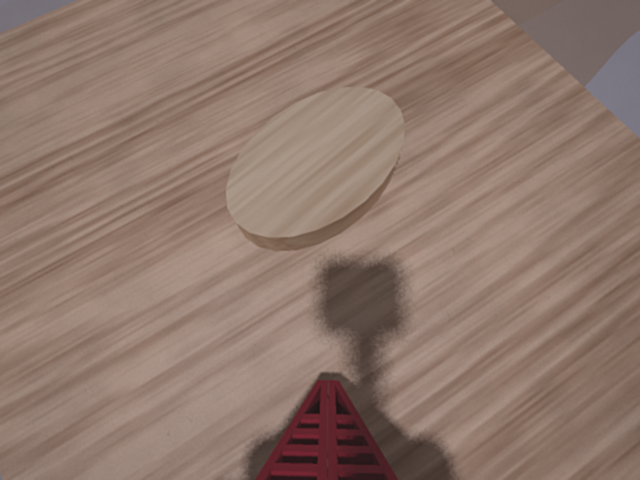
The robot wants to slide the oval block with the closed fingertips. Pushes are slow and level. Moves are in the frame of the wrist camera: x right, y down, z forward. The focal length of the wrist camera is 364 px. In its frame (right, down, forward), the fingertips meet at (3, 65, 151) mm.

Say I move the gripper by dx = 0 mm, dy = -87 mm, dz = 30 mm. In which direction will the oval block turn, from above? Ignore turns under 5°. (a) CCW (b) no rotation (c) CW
b

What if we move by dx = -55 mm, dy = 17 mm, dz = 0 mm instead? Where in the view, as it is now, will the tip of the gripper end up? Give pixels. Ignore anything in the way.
(194, 439)
